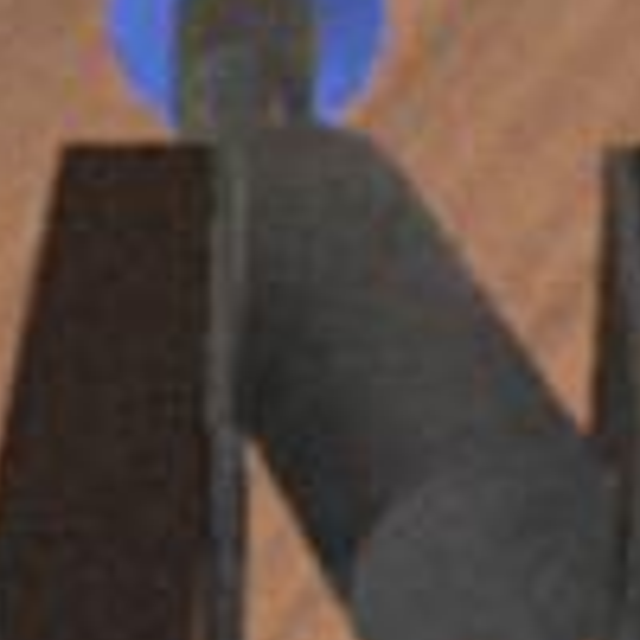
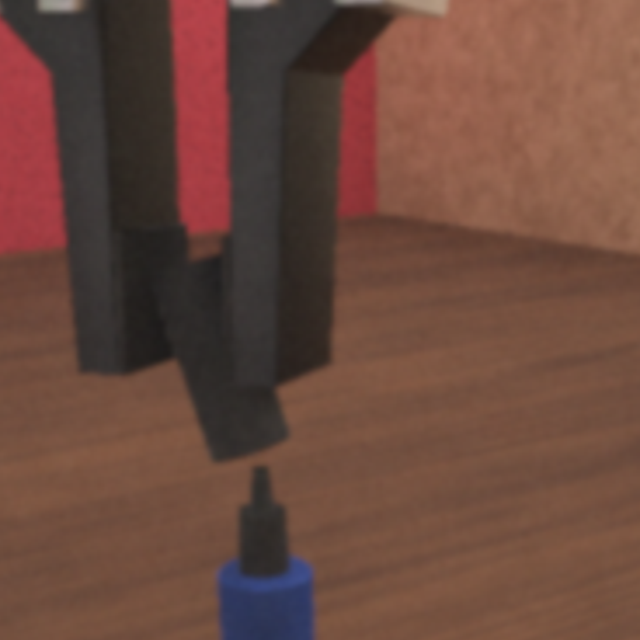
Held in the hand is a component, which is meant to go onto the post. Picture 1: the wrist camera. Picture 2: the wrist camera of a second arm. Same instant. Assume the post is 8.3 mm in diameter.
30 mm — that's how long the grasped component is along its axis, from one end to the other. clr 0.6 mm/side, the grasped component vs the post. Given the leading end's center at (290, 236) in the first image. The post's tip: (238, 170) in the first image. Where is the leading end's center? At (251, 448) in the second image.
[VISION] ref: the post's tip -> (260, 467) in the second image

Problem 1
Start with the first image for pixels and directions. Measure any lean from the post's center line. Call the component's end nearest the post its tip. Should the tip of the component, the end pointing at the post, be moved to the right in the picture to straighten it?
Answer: Yes

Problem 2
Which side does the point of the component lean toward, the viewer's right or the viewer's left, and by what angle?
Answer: The viewer's left, 18°

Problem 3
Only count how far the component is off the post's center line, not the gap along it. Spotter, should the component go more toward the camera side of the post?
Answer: Yes

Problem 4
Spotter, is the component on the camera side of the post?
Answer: No
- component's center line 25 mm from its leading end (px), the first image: (456, 511)
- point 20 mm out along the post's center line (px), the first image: (229, 383)
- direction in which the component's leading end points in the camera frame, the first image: [-0.30, -0.52, 0.80]
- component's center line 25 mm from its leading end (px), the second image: (200, 294)
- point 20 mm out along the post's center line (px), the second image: (254, 339)
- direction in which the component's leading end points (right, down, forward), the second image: [0.30, 0.92, 0.24]
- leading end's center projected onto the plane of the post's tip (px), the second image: (252, 461)
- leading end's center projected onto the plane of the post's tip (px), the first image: (290, 215)

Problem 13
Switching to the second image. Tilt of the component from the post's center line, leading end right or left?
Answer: right

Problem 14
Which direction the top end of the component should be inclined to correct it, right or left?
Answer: It should be inclined to the right.

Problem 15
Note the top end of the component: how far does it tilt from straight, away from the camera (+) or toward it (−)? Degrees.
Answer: 8°
